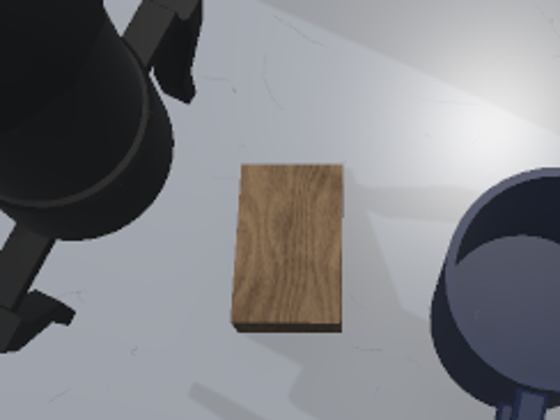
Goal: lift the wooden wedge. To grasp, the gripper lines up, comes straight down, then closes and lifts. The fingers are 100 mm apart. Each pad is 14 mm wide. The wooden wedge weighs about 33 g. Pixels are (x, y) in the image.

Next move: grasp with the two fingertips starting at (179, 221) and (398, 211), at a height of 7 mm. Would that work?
Yes.
